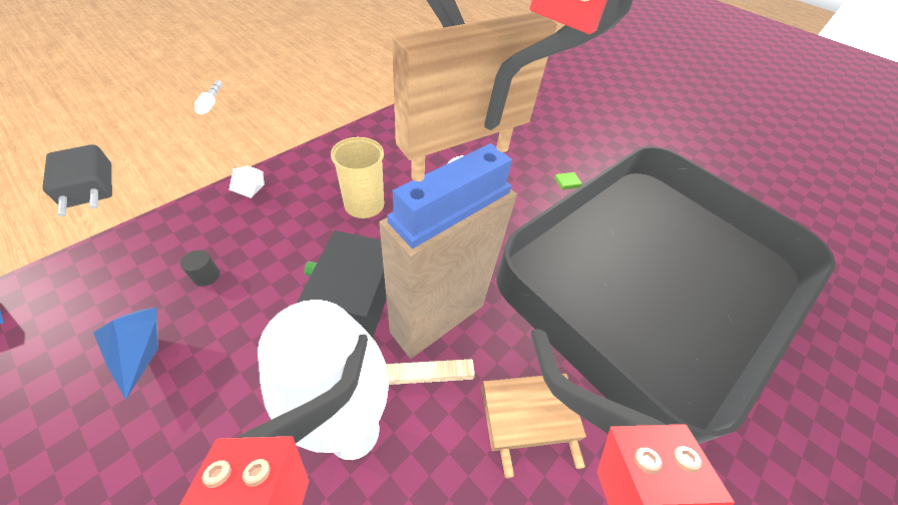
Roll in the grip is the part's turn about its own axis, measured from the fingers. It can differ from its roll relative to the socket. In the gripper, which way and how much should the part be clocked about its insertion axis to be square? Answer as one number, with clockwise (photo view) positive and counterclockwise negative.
-20°

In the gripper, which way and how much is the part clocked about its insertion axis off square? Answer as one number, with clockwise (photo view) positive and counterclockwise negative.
20°

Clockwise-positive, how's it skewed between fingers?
+20°

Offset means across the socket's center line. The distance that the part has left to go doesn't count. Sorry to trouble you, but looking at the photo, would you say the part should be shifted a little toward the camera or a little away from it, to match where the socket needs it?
away

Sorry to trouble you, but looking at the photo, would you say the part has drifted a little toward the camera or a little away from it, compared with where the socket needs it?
toward

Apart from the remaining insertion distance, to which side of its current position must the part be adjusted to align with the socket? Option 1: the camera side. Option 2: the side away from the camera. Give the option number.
2

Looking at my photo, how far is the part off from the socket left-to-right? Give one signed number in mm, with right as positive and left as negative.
+1.9 mm

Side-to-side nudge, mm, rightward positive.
-1.9 mm

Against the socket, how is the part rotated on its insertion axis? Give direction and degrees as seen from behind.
Clockwise 8°

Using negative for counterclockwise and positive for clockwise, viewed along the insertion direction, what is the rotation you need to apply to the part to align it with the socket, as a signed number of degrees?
-8°
